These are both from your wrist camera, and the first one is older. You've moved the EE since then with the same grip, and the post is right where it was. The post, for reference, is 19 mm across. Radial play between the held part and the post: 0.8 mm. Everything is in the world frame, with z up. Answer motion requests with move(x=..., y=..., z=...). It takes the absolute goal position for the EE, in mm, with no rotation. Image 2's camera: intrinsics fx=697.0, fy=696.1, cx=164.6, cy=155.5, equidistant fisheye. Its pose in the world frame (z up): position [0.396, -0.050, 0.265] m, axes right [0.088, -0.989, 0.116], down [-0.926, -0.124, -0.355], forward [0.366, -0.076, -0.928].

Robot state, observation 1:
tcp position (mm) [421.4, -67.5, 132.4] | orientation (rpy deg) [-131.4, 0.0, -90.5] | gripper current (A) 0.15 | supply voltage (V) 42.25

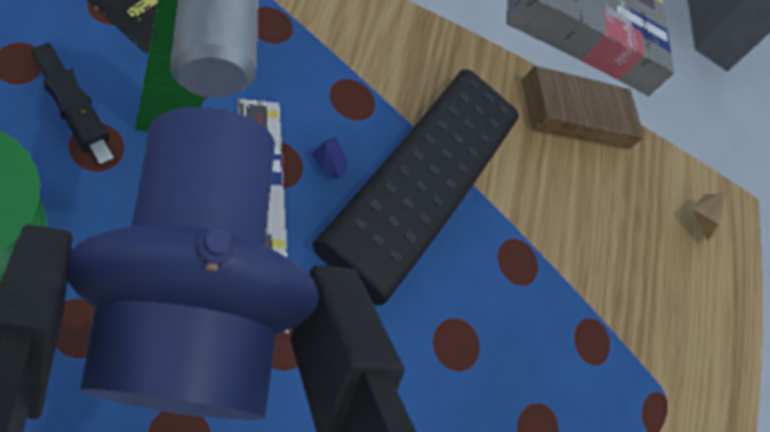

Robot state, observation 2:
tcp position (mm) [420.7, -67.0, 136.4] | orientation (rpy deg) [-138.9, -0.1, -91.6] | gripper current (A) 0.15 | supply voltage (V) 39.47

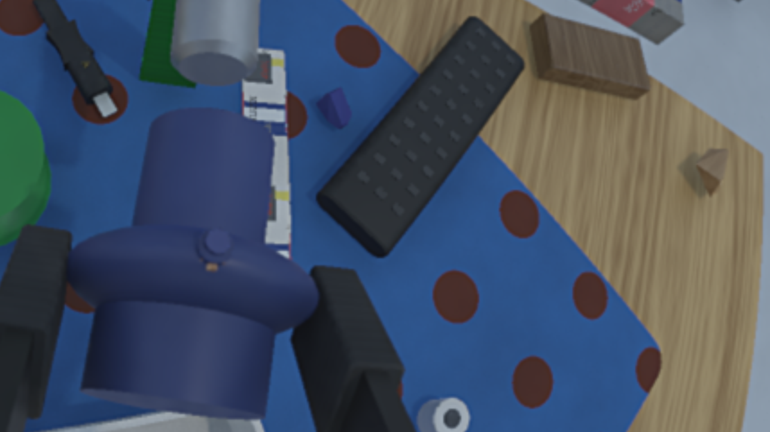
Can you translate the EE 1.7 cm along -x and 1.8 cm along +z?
move(x=403.7, y=-67.0, z=154.4)
